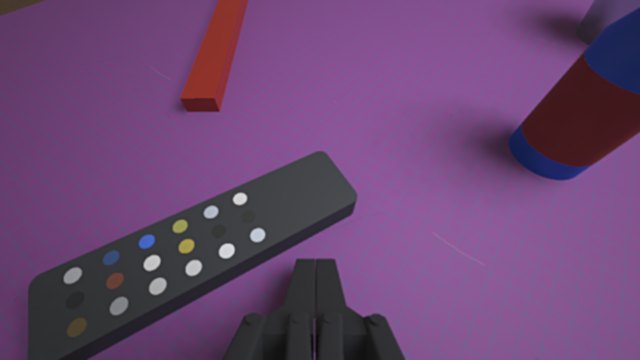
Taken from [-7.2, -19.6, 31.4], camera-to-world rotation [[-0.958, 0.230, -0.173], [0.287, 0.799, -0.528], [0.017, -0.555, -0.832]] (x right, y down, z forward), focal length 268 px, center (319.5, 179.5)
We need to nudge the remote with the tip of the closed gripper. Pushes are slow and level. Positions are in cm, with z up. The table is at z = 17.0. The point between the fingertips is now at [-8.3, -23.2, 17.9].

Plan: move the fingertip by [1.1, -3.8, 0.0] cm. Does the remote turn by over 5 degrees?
Yes

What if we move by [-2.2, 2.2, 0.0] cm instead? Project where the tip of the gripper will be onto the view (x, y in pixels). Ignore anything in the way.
[374, 302]

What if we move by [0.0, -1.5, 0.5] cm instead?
[307, 235]

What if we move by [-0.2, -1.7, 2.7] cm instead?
[309, 212]

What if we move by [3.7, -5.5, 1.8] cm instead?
[217, 175]
